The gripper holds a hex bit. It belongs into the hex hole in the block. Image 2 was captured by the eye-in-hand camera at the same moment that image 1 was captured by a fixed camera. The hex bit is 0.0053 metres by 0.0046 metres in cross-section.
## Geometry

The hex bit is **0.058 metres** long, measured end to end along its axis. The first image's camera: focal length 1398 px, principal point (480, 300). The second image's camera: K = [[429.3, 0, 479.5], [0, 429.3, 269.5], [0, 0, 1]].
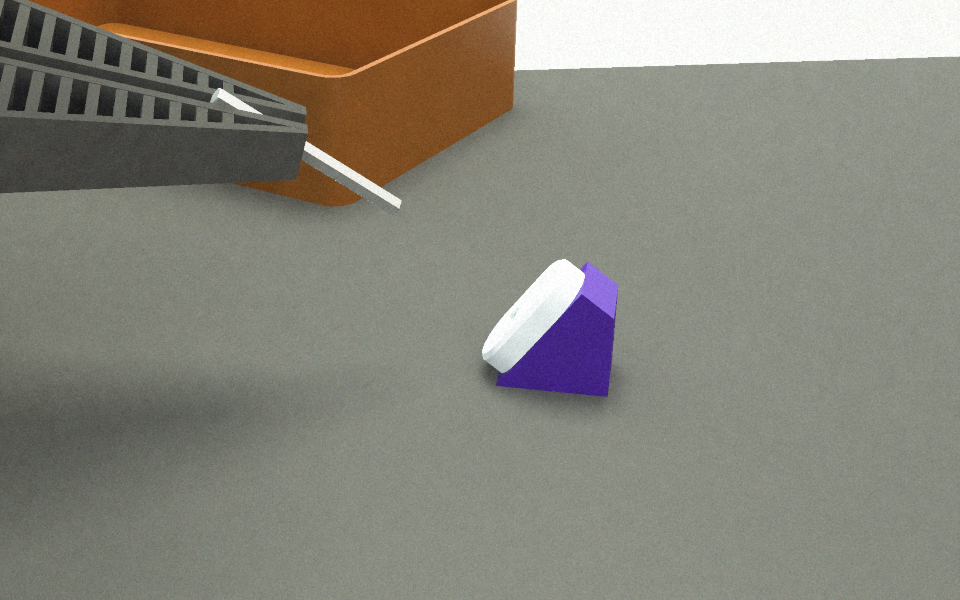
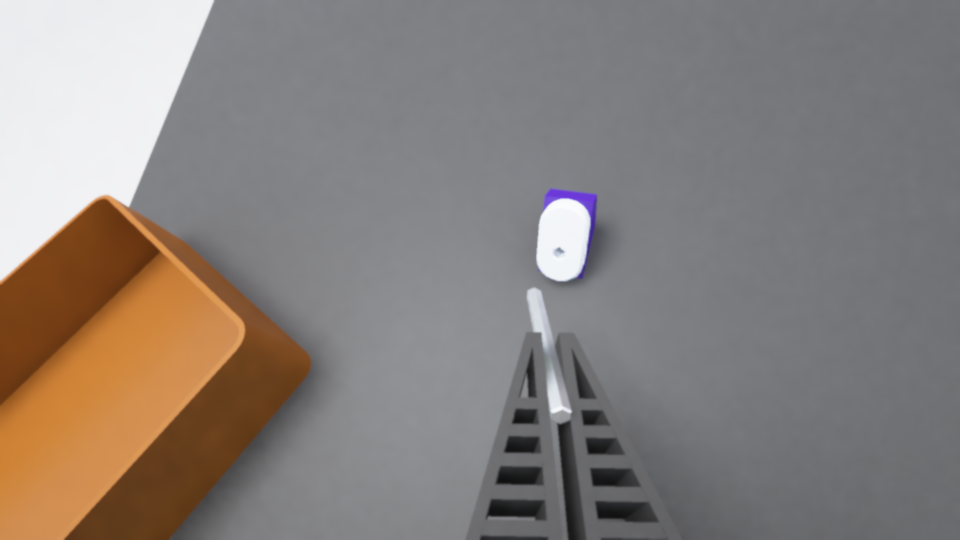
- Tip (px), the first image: (396, 207)
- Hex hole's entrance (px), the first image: (511, 316)
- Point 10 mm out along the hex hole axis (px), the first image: (483, 294)
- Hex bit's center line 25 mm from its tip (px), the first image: (321, 161)
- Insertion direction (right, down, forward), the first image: [0.78, 0.60, 0.17]
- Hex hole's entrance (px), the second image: (559, 253)
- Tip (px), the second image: (533, 293)
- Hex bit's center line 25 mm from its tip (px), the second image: (542, 334)
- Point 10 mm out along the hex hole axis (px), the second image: (554, 263)
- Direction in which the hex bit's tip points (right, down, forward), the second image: [0.01, -0.43, 0.90]
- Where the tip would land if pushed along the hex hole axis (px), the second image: (559, 243)
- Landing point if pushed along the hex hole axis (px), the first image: (522, 304)
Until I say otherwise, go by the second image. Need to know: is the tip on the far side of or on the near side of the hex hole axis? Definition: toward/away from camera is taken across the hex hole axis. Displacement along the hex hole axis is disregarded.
Near side
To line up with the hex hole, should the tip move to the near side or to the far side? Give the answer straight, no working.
Far side
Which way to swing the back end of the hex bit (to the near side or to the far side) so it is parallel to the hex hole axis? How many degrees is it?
10° to the far side
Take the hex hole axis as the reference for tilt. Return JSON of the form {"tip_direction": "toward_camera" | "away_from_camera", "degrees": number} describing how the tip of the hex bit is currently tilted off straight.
{"tip_direction": "away_from_camera", "degrees": 10}
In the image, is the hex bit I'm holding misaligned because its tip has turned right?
No
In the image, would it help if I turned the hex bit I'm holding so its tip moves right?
Yes
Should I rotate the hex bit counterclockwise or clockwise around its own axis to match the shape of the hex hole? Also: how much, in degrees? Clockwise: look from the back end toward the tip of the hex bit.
0°
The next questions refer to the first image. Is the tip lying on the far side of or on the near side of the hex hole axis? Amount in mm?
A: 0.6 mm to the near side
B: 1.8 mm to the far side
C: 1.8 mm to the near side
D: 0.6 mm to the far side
C
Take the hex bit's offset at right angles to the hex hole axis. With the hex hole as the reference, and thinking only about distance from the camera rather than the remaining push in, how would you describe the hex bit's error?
Closer to the camera than the target
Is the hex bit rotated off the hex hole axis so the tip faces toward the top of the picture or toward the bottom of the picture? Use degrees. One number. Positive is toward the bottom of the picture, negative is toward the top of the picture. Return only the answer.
-5
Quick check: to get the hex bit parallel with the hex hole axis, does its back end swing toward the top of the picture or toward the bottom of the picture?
Up
